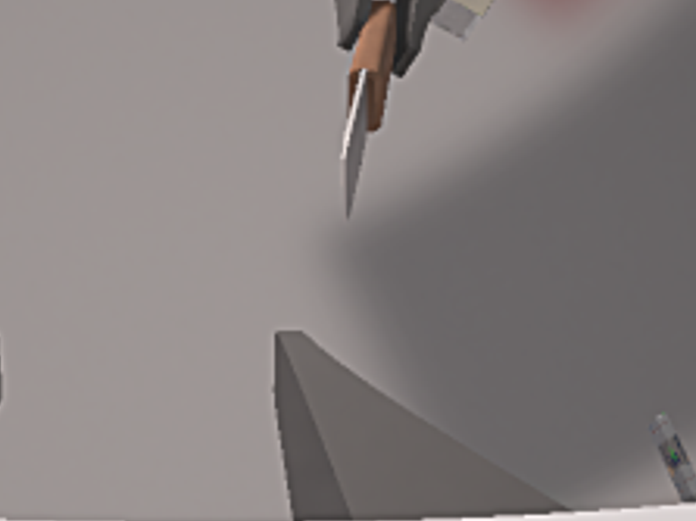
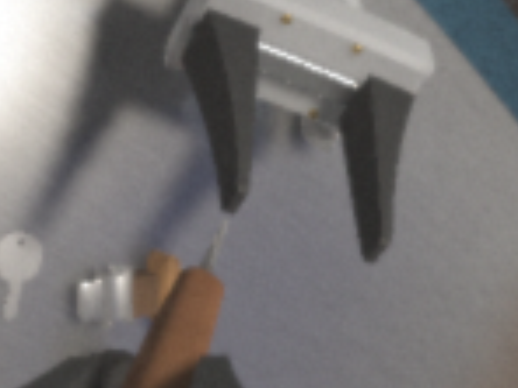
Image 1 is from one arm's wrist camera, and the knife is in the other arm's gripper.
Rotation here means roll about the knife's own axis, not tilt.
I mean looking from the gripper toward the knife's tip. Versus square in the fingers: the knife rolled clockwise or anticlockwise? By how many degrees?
Clockwise, 29°

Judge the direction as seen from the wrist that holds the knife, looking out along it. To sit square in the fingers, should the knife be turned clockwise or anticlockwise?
Anticlockwise

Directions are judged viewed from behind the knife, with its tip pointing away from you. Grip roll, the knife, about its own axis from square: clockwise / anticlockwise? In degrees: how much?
Clockwise, 29°

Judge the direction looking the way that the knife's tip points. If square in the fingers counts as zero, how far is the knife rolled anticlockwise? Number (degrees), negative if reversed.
-29

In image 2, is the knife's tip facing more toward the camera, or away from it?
Away
